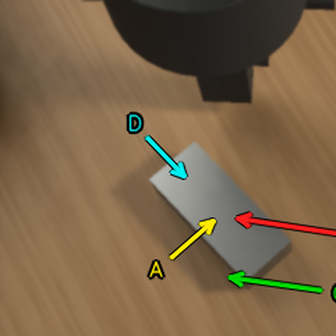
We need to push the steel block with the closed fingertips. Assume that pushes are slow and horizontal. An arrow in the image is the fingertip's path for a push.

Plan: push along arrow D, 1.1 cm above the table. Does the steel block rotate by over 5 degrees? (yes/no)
no
